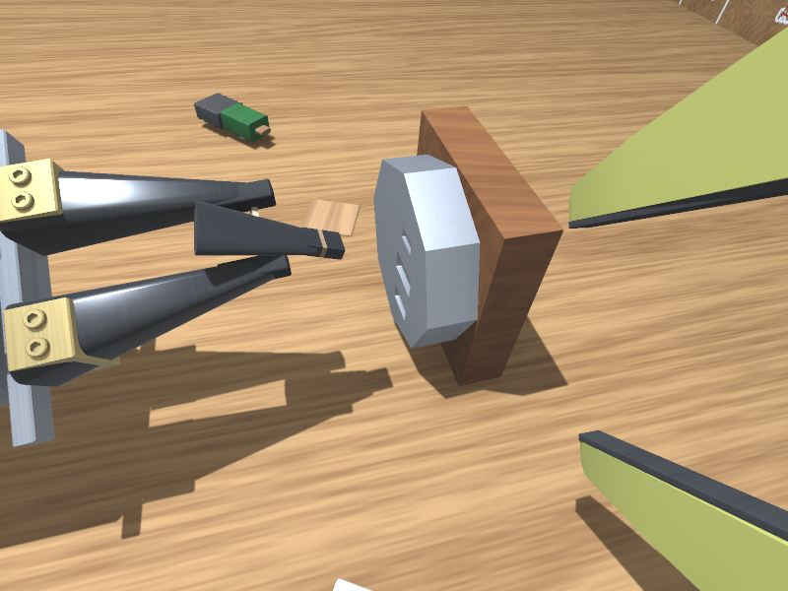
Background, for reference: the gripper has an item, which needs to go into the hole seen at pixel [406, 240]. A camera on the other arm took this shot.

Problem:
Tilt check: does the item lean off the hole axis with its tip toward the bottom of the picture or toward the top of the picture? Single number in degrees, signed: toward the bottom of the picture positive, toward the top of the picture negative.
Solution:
15
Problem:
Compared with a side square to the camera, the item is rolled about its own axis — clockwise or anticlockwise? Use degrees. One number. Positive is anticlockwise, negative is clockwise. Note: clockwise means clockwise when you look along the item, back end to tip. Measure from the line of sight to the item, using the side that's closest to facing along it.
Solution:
-36
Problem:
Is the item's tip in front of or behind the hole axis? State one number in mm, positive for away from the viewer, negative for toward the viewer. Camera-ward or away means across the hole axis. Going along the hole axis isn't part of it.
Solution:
-19
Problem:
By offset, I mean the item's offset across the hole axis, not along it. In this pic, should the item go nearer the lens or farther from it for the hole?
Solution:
Farther
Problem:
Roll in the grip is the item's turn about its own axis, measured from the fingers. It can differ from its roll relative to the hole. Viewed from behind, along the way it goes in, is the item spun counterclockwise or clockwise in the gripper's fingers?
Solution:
counterclockwise
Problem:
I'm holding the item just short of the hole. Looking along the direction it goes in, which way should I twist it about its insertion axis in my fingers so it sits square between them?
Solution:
Clockwise
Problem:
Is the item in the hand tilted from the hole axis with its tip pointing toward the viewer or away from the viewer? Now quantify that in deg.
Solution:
away, 14°
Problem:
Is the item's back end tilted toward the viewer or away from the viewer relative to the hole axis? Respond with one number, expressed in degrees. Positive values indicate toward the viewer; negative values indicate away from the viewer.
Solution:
14
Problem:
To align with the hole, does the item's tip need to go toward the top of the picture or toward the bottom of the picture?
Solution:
down
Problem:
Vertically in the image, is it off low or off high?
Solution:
High
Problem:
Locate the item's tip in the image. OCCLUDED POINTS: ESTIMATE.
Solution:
(340,245)
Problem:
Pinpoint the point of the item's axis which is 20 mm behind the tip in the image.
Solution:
(283,238)
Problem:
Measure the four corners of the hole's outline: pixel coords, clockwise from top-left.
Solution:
(402,225), (411,244), (410,255), (401,236)
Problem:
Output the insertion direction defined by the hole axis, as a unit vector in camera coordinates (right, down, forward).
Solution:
[0.96, -0.17, 0.22]
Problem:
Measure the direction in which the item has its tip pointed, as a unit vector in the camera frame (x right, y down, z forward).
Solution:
[0.88, 0.07, 0.47]
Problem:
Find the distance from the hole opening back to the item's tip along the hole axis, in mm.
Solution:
29 mm
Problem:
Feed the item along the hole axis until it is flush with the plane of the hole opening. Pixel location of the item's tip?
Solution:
(419,234)
